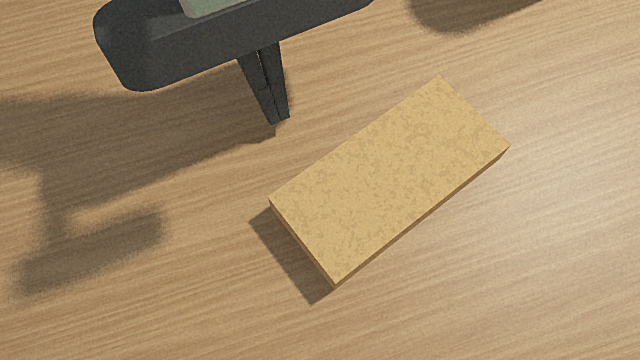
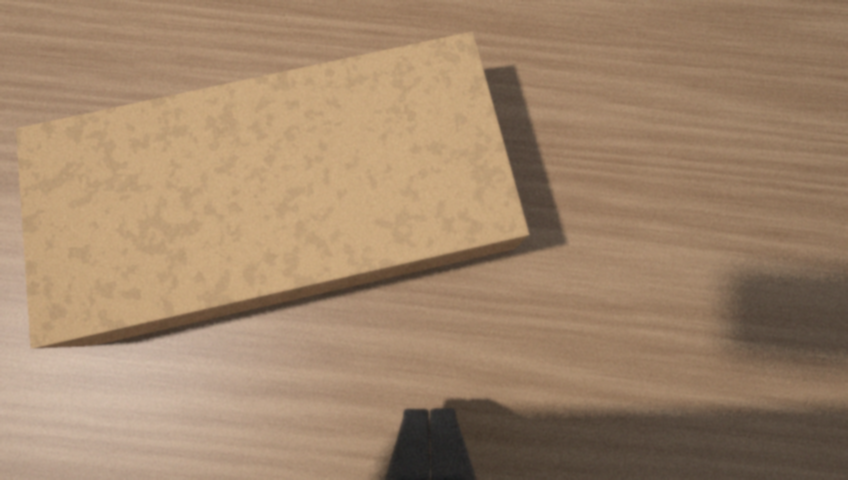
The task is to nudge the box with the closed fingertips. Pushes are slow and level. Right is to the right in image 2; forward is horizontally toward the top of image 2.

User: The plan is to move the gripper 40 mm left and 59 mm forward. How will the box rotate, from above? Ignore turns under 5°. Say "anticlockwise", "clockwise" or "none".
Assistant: none

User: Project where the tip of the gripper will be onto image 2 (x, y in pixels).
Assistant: (293, 220)

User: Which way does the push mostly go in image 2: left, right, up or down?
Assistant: up

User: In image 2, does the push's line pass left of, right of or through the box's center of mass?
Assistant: Through it

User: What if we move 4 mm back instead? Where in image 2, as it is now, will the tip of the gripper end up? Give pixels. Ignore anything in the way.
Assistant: (429, 451)
